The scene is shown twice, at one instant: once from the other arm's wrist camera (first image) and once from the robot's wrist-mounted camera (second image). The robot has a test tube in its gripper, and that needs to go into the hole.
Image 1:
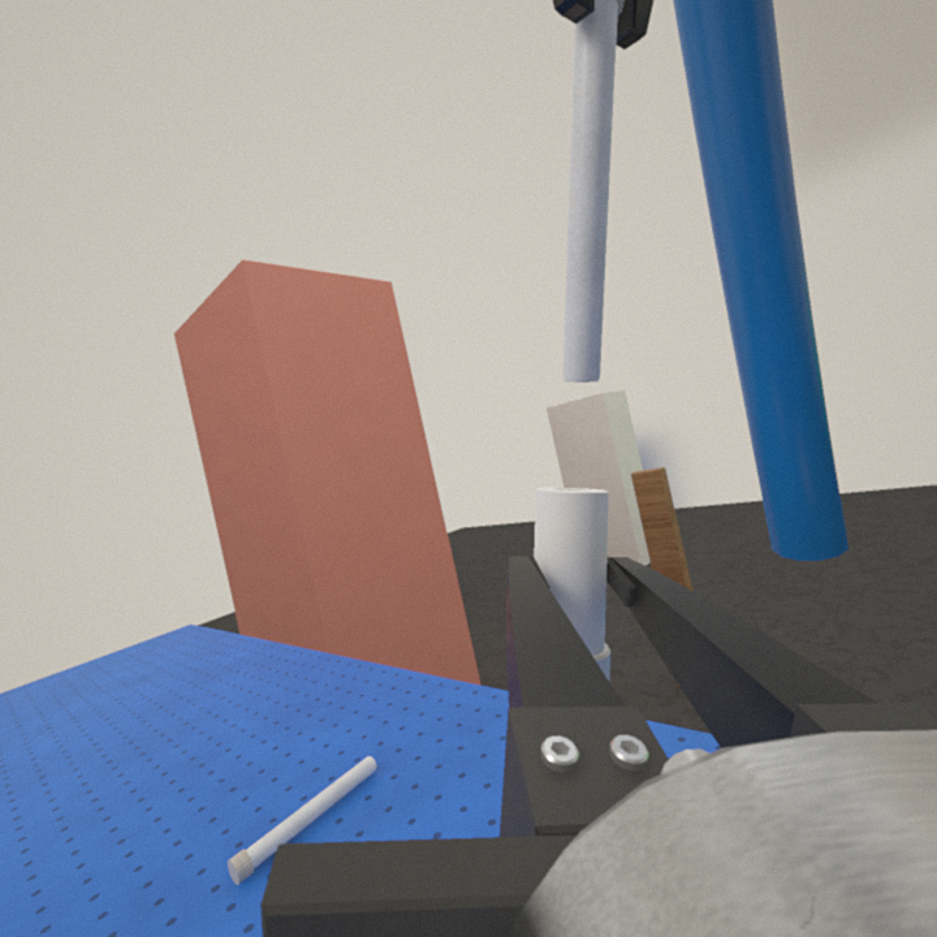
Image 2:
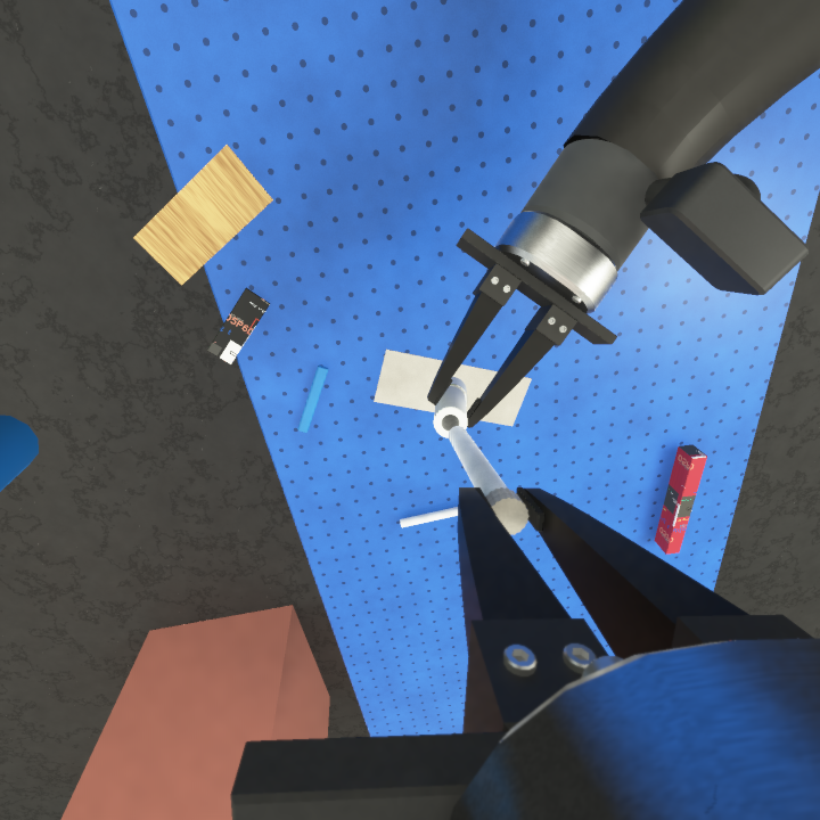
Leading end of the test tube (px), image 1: x=580, y=381
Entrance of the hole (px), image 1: x=571, y=489
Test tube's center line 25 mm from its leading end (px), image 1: x=585, y=278
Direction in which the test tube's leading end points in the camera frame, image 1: [0.01, 0.98, 0.19]
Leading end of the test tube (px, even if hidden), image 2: x=457, y=434
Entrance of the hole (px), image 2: x=450, y=422
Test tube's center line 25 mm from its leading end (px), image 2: x=466, y=449
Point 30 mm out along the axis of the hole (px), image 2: x=450, y=445
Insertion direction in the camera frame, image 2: [0.11, -0.31, 0.94]
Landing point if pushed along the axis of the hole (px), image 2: x=456, y=415
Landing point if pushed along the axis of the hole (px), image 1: x=577, y=490

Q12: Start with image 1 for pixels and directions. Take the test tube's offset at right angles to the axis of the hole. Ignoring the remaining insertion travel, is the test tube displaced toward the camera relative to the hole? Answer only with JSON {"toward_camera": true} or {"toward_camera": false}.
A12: {"toward_camera": true}

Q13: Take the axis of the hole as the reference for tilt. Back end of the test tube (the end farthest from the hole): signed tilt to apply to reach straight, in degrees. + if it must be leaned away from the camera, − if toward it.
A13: 11°

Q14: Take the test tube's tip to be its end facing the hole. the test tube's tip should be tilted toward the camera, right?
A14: yes

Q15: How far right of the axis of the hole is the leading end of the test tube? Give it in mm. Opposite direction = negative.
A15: 2

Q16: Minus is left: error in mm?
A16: 2 mm

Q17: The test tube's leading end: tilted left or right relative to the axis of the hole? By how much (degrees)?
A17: 1 degree left

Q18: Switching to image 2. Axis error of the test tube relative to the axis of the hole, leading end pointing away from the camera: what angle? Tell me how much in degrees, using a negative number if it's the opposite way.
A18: 7

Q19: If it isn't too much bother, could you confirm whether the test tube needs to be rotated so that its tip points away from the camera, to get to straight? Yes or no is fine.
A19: No
